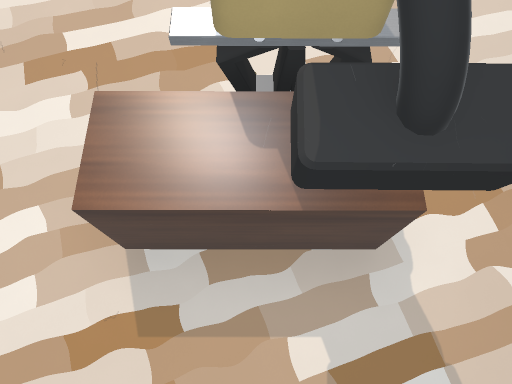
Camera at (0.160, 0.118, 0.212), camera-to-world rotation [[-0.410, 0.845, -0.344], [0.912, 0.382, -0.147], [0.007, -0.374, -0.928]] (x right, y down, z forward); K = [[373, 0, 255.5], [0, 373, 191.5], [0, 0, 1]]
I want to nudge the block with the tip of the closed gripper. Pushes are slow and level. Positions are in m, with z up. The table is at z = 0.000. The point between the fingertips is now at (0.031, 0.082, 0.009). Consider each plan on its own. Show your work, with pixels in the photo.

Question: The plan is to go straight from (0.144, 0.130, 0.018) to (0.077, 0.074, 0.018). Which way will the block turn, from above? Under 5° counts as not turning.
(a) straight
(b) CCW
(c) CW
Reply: Center of mass: (250, 178)
Path: (288, 321) to (242, 167)
Looking along the push, its line passes 0.001 m left of the center of mass.
That leaves almost no lever to turn it.
Answer: a

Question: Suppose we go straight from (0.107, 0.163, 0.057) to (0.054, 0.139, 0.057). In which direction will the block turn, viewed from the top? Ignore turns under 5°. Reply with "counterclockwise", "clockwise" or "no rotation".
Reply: Center of mass: (250, 178)
Path: (402, 265) to (383, 141)
Looking along the push, its line passes 0.063 m right of the center of mass.
Pushing on the right turns it counterclockwise.
Answer: counterclockwise
